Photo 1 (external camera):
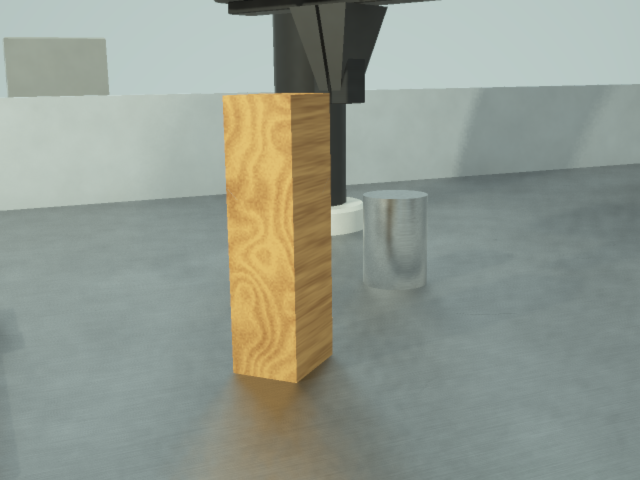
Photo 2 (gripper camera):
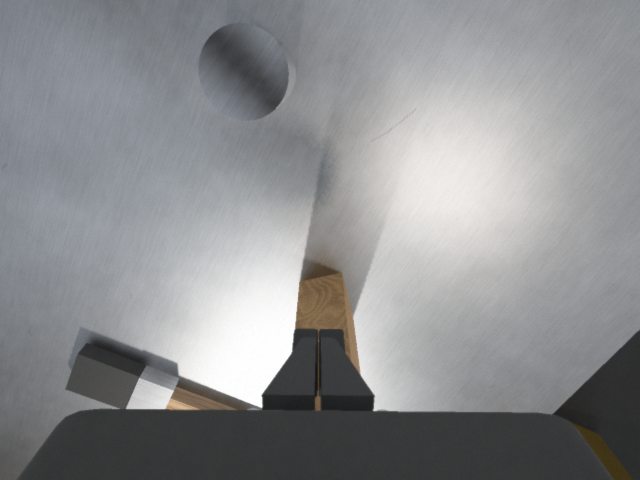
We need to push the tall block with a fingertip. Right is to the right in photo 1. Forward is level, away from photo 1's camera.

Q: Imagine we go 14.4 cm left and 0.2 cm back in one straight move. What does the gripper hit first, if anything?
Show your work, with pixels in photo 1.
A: Path of the gripper's tip: (339, 103) to (21, 108)
Height above the table: 10.9 cm to 10.9 cm
Nothing is in the way.
Answer: Nothing
